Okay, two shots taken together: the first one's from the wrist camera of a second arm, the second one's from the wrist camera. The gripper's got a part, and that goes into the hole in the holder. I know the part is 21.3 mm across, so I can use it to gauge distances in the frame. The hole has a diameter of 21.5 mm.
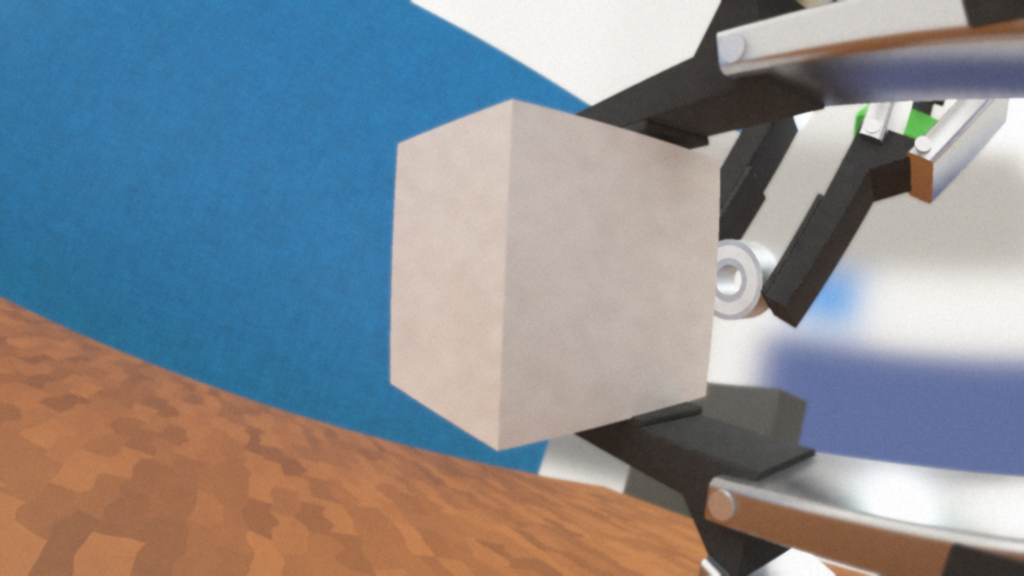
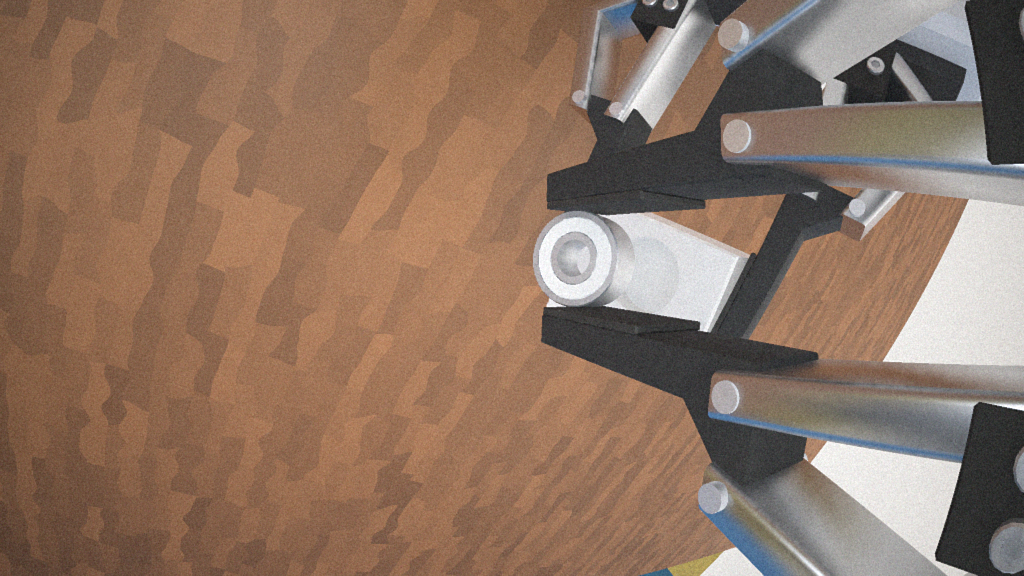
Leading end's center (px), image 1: (728, 280)
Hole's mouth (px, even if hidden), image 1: (660, 267)
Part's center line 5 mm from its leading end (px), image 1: (738, 279)
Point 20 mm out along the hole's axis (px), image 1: (708, 268)
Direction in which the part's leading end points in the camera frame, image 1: [-0.85, 0.01, -0.53]
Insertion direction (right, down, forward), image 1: [-0.82, 0.01, -0.58]
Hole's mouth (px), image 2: (642, 275)
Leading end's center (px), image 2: (592, 261)
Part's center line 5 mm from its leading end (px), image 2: (582, 259)
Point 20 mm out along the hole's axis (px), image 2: (611, 274)
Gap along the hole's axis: 27.1 mm
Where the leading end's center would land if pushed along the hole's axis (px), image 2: (637, 264)
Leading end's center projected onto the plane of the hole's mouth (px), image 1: (667, 279)

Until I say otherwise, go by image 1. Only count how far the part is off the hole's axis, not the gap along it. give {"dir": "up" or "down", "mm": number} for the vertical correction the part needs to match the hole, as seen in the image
{"dir": "up", "mm": 2.8}

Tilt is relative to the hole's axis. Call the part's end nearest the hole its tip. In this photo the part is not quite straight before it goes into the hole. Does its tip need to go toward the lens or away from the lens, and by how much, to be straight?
Toward the lens, 3°

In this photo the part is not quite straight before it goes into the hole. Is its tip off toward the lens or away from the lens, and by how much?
Away from the lens, 3°

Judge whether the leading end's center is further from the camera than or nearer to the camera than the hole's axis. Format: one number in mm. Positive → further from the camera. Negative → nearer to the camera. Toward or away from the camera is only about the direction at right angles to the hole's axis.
-2.0

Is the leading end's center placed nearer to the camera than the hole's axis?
Yes
